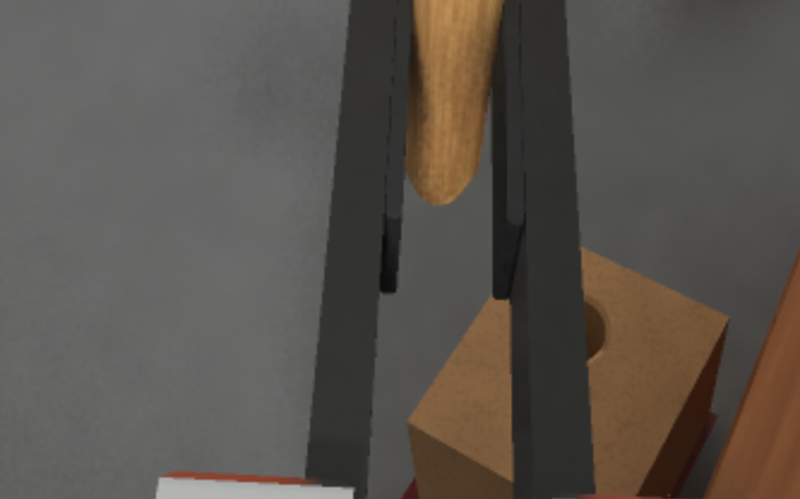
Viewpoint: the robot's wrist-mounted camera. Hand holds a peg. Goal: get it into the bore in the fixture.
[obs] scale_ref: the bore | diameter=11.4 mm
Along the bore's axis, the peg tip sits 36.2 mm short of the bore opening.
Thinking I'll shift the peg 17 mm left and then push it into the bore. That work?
No. That move goes the wrong way. Swing the peg's rear end 6.8 degrees left, pivoting on its tip. Move the peg 17 mm right. Then guide it straight in.
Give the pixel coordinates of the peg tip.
(437, 185)
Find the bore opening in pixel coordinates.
(567, 327)
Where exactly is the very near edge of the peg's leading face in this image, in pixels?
(437, 204)
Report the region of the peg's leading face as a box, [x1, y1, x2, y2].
[414, 166, 461, 204]
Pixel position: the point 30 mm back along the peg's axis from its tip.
(454, 29)
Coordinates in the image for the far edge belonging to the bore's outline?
(565, 294)
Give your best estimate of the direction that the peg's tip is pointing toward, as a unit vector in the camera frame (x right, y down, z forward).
[-0.05, 0.68, 0.73]
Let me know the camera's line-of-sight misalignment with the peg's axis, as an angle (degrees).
35.8 degrees
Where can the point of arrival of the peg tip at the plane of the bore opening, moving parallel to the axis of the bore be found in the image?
(451, 327)
